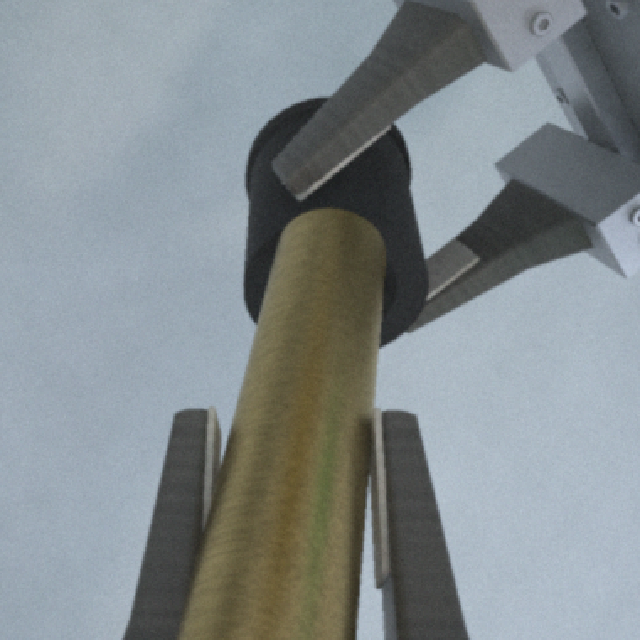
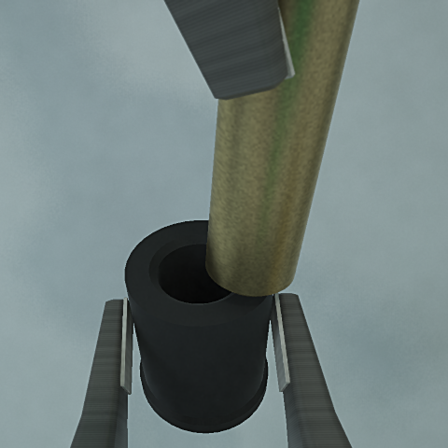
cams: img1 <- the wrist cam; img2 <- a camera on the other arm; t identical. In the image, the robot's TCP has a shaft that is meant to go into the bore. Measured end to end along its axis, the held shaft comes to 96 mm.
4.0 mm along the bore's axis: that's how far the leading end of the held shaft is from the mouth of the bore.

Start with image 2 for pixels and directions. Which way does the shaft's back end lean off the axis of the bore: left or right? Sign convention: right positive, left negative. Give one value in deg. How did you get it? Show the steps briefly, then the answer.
Tip at [248, 272]
50 mm back along its center line: [281, 60]
If it were straight, that would be at [260, 70]
The difference has a component of 22.9 px right
At about 5.75 px/mm, that's 22.9 / 5.75 = 4.0 mm
Its back end leans asin(4.0 / 50) = 5° that way, so its tip points left
Answer: +5
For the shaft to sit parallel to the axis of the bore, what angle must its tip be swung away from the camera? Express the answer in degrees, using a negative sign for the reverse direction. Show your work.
If it were straight, the shaft would be seen about 45° from end-on
It's seen about 52° from end-on
Its back end leans 52 - 45 = 7° away from the camera, so its tip points toward the camera
Answer: +7
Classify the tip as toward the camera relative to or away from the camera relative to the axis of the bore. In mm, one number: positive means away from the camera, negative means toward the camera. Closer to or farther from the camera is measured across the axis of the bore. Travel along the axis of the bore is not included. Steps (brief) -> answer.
Image 2: tip at [248, 272], bore at [198, 266]
Image 1: tip at [331, 249], bore at [334, 291]
Let g be the gap along the axis, d the offset away from image 2's camera, and s the offset to the right in image 2
s ≈ 12.9 mm
In image 2 it looks -2.0 mm out along the axis: 0.71 g + 0.7 d - 0.05 s = -2.0
In image 1 it looks 0.0 mm across the axis (right is positive): -0.91 d - 0.42 s = 0.0
Solving: g = 4.0 mm, d = -6.0 mm
Answer: -6.0
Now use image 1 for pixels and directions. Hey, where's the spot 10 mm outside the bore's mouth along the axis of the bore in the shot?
[336, 320]
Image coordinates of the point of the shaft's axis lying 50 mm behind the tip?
[302, 426]
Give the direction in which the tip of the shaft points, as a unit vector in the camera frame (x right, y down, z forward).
[0.22, -0.63, 0.75]
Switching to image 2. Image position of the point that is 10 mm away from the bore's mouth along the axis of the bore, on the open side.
[197, 238]
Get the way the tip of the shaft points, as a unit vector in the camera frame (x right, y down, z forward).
[0.00, 0.80, 0.60]
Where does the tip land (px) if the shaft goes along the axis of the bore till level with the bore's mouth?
[247, 283]
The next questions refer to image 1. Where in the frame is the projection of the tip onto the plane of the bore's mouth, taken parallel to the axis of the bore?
[331, 238]
